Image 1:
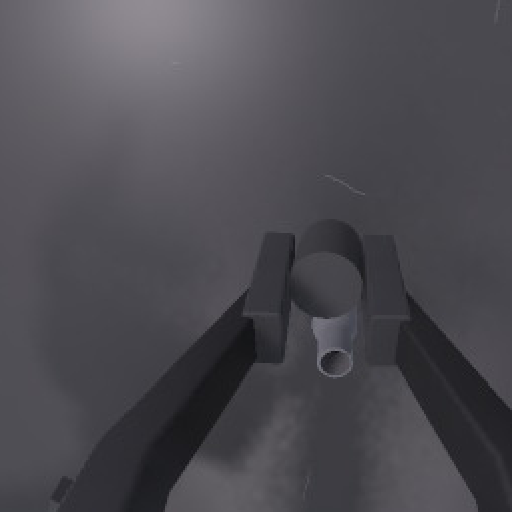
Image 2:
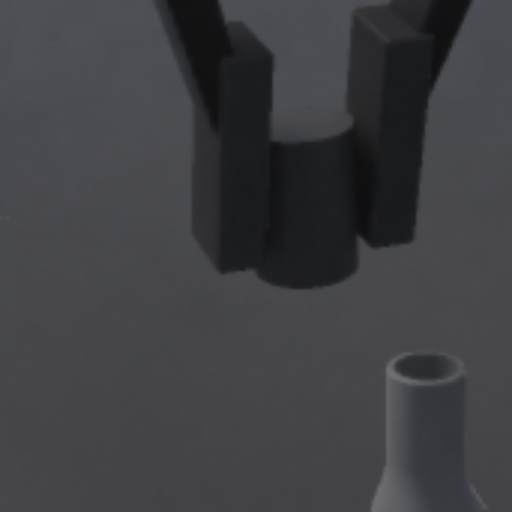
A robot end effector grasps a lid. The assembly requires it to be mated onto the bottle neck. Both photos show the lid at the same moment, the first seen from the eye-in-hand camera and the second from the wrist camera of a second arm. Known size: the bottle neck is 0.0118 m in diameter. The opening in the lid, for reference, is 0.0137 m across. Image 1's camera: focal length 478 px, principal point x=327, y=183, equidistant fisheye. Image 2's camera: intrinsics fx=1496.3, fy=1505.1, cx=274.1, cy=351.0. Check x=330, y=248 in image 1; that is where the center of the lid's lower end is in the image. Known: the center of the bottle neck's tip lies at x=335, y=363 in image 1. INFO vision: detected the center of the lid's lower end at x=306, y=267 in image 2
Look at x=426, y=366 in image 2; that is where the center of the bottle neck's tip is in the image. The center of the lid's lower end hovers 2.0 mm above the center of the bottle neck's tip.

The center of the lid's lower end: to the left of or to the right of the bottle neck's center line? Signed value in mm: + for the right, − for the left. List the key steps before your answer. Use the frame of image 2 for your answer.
Leading end at x=306, y=267, bottle neck at x=426, y=366
Gap along the axis ≈ 2.0 mm
Pushed straight on, it lands at x=306, y=278
Its miss has a component of 118.4 px to the left
Scale that way ≈ 6.29 px/mm
Offset = 118.4 / 6.29 = 18.8 mm
Final answer: -18.8
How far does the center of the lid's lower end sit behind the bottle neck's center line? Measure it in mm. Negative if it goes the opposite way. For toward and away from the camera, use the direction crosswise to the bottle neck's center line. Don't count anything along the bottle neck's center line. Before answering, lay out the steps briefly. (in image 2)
Image 2: leading end at x=306, y=267, bottle neck at x=426, y=366
Image 1: leading end at x=330, y=248, bottle neck at x=335, y=363
Let g be the gap along the axis, d the offset away from image 2's camera, and s the offset to the right in image 2
s ≈ -18.8 mm
In image 2 it looks 16.5 mm out along the axis: 0.91 g + 0.42 d + 0.02 s = 16.5
In image 1 it looks -33.0 mm out along the axis: 0.54 g - 0.75 d + 0.37 s = -33.0
Solving: g = 1.9 mm, d = 36.1 mm
Final answer: 36.1
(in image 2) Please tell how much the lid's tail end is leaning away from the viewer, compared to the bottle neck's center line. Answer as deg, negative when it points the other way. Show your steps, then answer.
If it were straight, the lid would be seen about 69° from end-on
It's seen about 66° from end-on
Its tail end leans 69 - 66 = 3° toward the viewer, so its leading end points away from the viewer
Final answer: -3
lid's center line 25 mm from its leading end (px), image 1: x=325, y=285
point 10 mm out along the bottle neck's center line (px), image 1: x=335, y=381
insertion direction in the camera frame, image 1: [0.01, -0.20, 0.98]
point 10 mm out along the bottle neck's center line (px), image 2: x=427, y=303
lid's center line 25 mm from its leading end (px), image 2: x=299, y=125
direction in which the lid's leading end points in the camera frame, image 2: [0.06, 0.89, 0.46]
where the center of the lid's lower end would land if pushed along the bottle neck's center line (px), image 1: x=330, y=245
